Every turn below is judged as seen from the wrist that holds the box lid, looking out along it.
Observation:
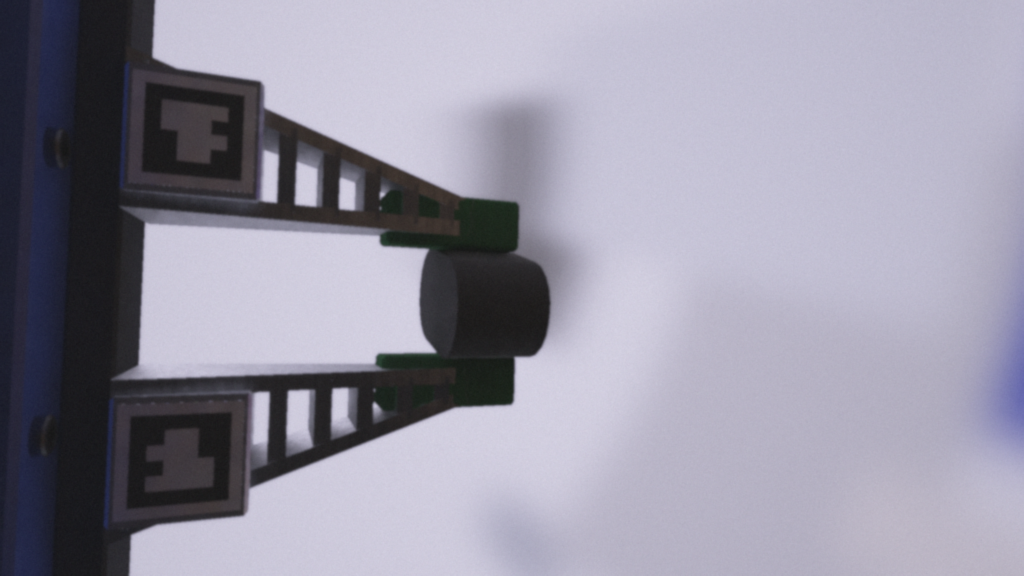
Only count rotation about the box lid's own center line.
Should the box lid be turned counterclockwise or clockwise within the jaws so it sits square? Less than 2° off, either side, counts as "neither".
Counterclockwise
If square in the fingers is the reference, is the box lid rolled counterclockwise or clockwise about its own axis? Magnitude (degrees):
Clockwise, 13°
